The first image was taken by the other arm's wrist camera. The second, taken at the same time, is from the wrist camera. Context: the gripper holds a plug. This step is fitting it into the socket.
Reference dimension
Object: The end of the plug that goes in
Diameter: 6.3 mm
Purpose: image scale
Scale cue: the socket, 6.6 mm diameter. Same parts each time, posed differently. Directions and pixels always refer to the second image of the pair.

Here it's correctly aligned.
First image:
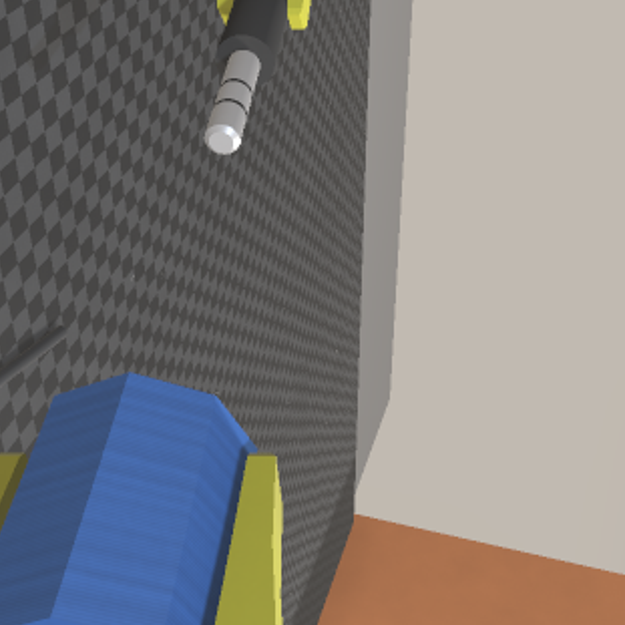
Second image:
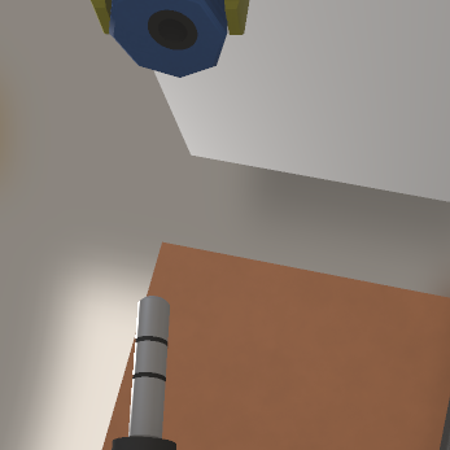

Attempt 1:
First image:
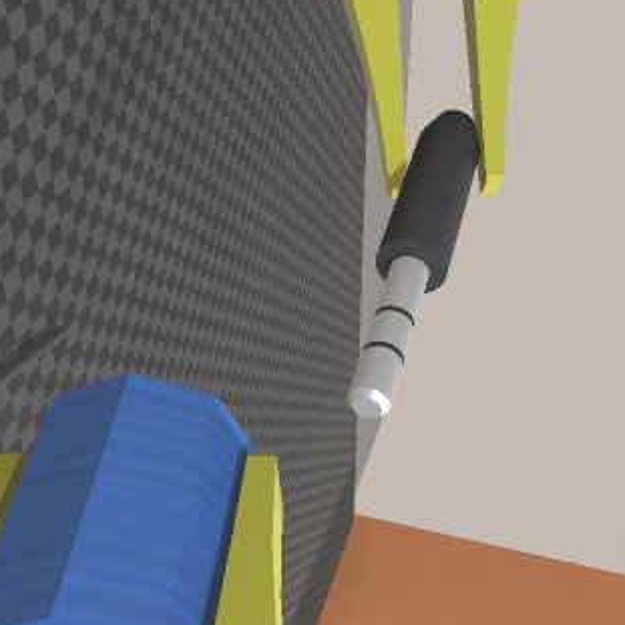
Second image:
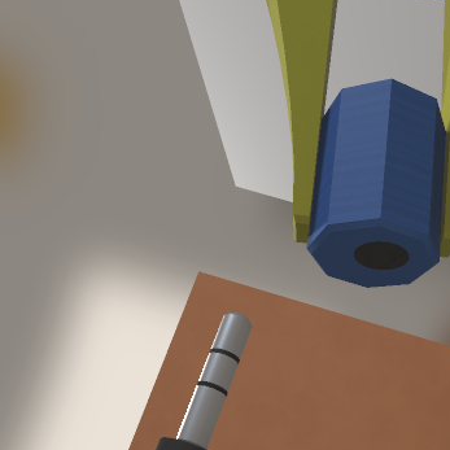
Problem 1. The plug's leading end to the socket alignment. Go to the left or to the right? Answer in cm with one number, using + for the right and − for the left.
2.78
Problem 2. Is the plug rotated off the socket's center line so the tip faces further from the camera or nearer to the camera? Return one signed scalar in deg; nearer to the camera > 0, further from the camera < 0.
-2
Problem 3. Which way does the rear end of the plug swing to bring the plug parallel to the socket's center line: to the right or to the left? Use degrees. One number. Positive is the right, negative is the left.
12

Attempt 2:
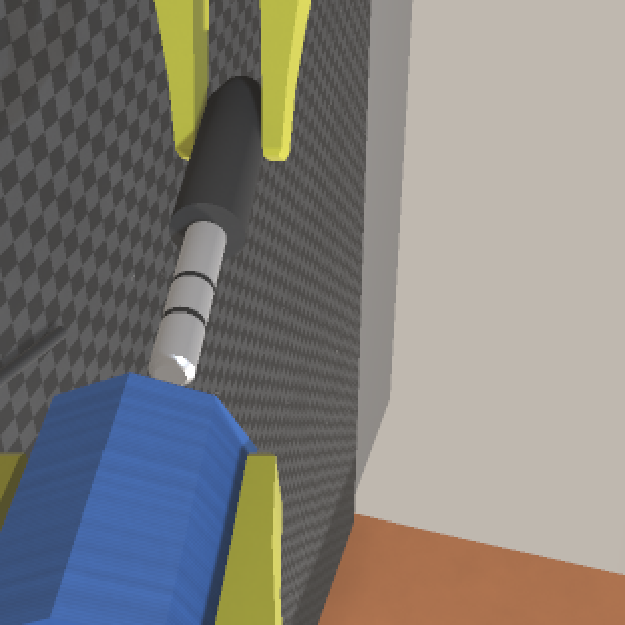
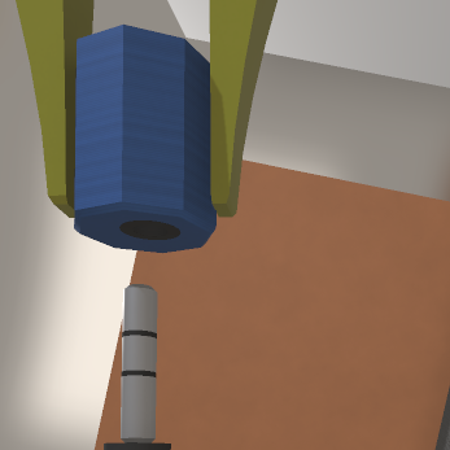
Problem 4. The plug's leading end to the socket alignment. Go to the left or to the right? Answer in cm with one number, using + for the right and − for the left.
0.17
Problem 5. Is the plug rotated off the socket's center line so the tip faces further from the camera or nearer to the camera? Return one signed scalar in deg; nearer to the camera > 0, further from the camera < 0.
-2
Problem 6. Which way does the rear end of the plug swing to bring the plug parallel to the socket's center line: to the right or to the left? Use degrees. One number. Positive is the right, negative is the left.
0

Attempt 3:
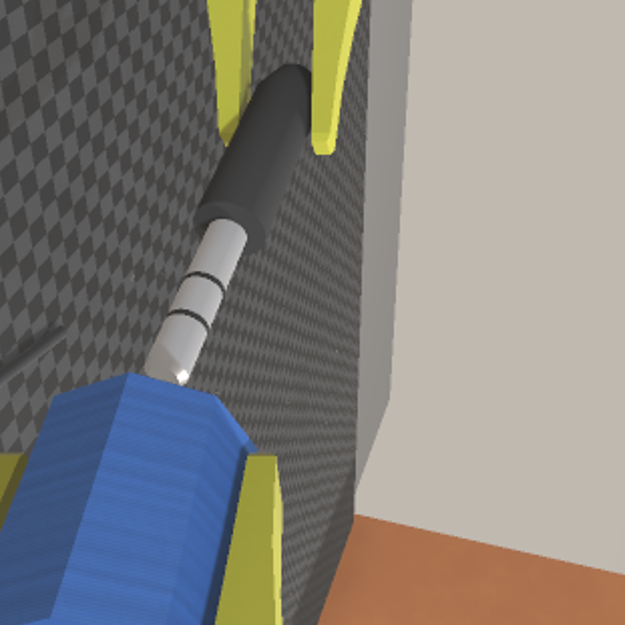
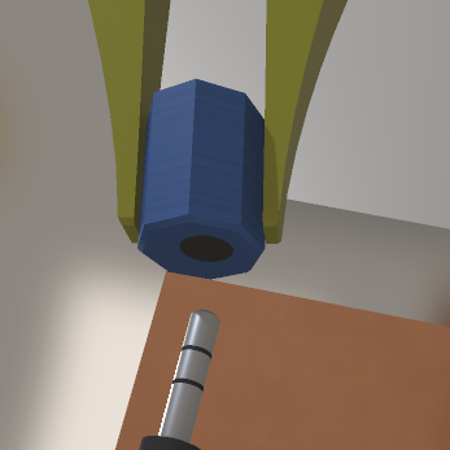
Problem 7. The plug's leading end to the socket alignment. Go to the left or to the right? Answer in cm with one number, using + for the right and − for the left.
-0.06
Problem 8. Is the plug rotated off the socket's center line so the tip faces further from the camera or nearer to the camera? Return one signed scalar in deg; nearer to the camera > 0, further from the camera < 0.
-4
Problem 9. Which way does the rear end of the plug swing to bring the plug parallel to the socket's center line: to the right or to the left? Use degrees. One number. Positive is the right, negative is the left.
10

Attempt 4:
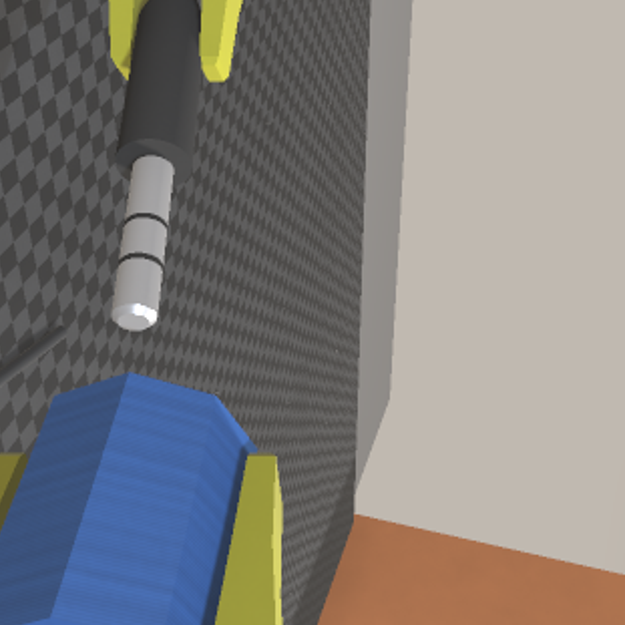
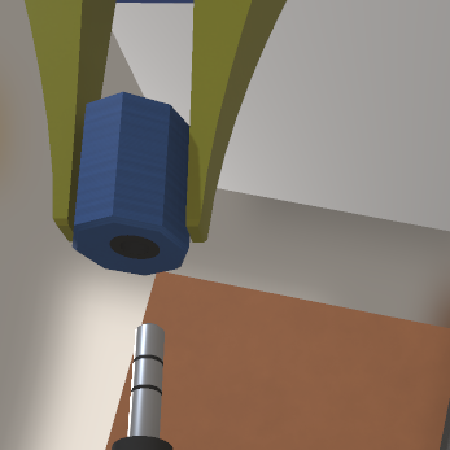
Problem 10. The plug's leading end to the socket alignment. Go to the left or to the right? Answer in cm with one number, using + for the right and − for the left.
-0.47
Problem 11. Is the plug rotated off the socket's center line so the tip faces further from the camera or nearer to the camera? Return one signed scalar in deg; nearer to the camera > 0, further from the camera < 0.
-15
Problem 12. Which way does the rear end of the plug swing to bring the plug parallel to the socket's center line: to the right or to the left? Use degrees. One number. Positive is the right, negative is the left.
0
